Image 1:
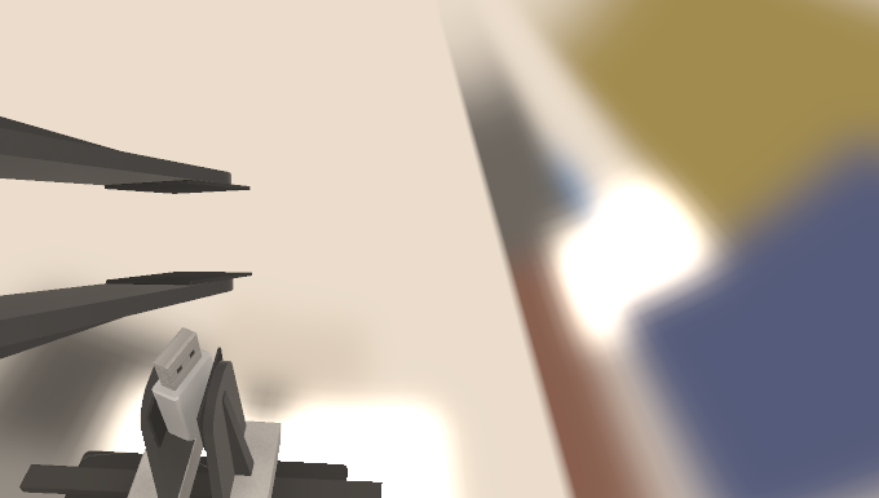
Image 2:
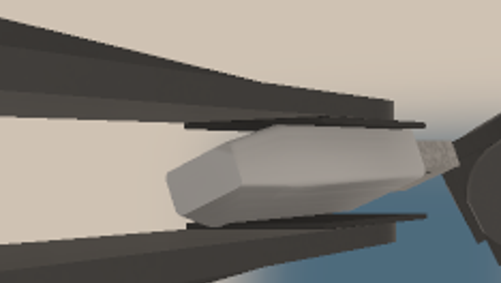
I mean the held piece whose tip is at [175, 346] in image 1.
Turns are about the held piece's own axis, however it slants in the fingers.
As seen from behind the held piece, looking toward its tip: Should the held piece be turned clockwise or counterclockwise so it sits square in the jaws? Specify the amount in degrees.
20 degrees clockwise
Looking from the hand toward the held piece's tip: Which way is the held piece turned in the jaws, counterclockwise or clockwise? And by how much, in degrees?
20 degrees counterclockwise
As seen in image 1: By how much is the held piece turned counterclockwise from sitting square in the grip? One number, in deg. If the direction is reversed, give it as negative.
-20
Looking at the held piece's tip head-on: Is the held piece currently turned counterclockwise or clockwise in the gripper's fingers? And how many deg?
20 degrees clockwise
